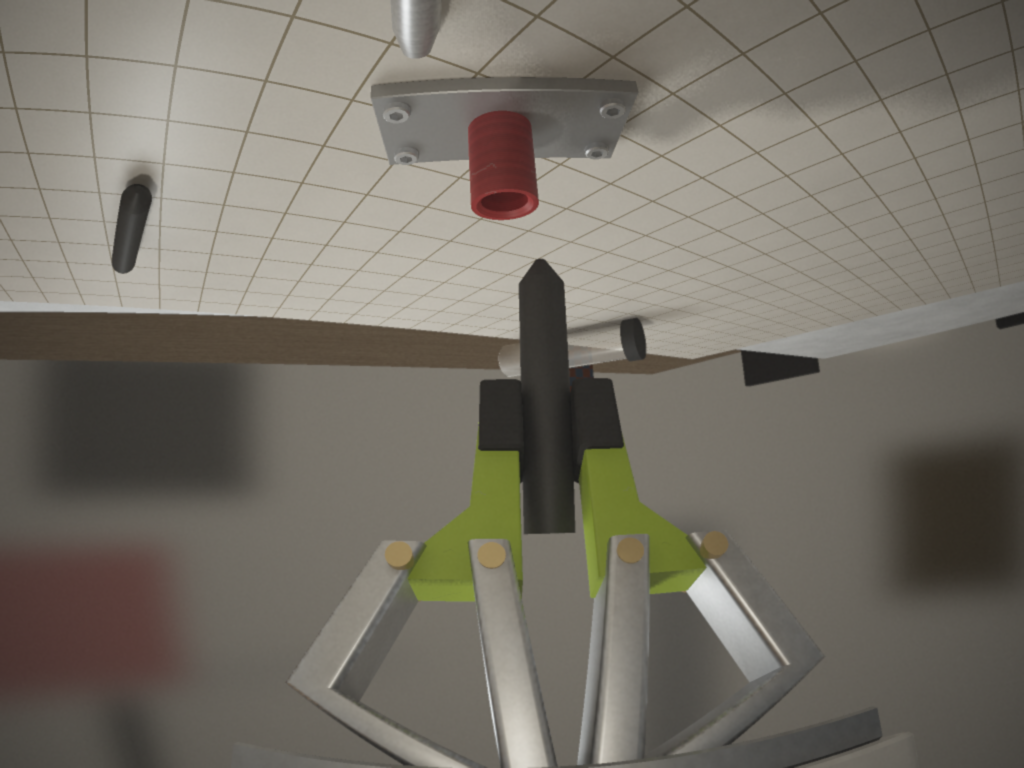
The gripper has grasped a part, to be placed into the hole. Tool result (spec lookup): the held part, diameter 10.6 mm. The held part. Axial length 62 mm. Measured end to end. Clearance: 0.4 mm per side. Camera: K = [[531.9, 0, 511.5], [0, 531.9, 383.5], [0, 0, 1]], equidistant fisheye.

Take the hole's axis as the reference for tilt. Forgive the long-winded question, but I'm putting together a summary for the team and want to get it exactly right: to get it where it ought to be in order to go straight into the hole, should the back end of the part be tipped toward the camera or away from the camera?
Away
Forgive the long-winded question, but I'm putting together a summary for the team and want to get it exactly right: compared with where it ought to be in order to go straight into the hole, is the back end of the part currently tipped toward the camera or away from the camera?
Toward
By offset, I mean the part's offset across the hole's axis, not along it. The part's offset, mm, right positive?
7.3 mm
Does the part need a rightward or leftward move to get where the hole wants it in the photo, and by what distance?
Leftward, 7.3 mm
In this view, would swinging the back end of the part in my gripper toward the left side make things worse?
Yes
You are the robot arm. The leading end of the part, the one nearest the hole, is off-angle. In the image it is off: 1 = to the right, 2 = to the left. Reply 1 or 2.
1
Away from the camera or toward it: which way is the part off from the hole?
away
